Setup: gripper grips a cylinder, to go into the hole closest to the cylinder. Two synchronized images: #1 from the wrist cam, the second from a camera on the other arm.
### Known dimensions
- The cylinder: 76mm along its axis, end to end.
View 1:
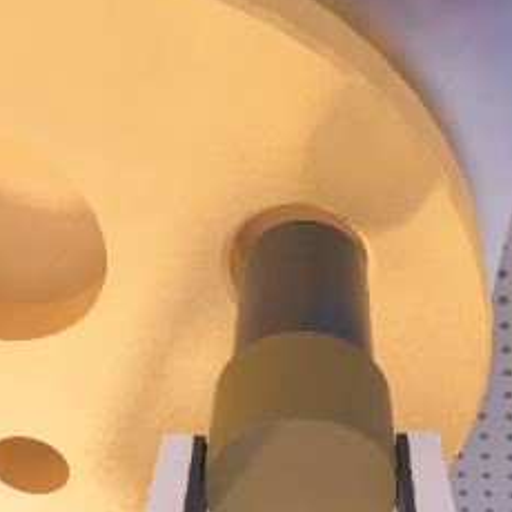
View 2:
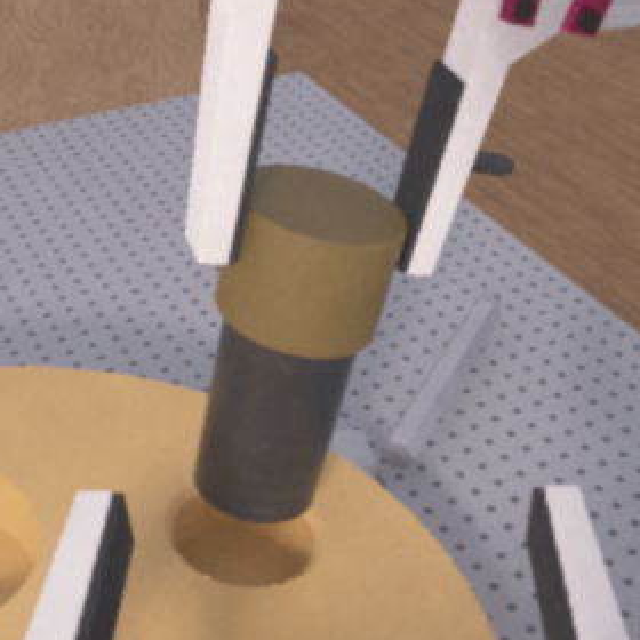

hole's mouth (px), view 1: (298, 271)
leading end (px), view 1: (304, 276)
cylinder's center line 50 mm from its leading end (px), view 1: (302, 404)
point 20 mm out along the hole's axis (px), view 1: (293, 315)
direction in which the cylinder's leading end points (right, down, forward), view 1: [-0.02, -0.67, 0.74]
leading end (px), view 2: (254, 482)
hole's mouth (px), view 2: (245, 528)
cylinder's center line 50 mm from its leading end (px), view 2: (296, 312)
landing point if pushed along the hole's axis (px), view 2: (248, 513)
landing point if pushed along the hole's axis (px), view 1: (306, 253)
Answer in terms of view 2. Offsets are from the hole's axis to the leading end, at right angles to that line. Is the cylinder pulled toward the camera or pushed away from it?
pushed
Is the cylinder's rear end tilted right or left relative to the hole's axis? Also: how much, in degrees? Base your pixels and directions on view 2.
right, 2°
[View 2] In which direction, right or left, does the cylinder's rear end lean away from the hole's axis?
right
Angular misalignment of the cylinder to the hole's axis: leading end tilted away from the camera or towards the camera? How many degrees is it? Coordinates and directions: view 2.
towards, 2°
